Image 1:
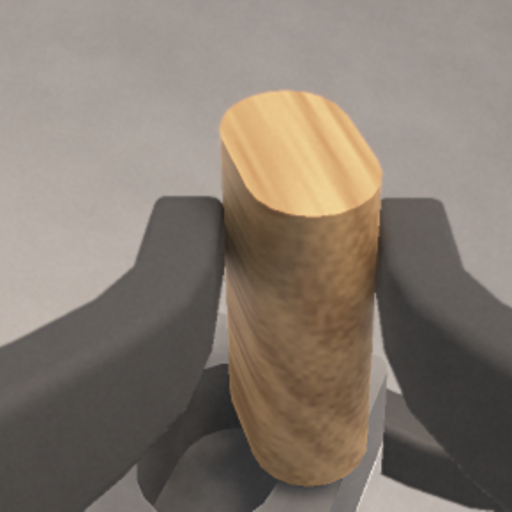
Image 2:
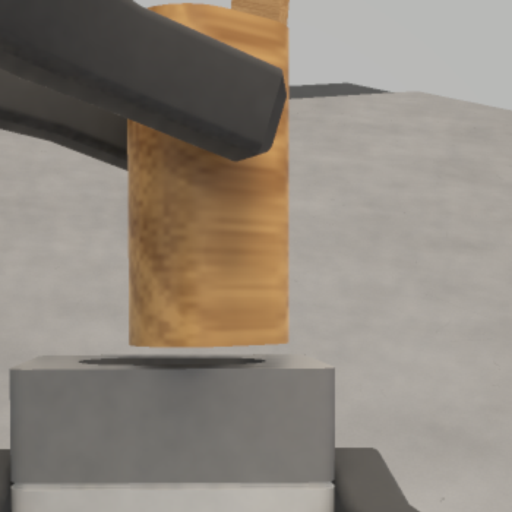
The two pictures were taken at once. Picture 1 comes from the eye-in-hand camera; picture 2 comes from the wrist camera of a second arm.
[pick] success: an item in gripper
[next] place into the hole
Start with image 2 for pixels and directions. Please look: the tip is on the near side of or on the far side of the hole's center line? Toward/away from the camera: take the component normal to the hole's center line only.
Near side
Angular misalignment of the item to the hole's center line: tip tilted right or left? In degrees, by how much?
0°
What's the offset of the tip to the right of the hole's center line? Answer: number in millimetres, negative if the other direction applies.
+4.7
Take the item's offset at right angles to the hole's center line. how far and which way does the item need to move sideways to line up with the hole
4.7 mm left
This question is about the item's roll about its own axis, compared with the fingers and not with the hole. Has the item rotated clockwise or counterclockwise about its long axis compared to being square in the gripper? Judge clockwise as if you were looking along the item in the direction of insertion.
Counterclockwise
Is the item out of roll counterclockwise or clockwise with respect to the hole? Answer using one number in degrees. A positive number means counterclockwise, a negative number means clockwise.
+40
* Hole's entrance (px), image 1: [222, 438]
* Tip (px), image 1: [296, 411]
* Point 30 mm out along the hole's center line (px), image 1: [213, 233]
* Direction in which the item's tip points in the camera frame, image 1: [0.00, 0.84, 0.55]
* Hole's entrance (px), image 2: [172, 361]
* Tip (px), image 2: [210, 343]
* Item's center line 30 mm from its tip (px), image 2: [209, 85]
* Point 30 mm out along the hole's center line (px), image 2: [170, 118]
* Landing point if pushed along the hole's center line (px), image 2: [210, 364]
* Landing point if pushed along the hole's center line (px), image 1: [296, 426]
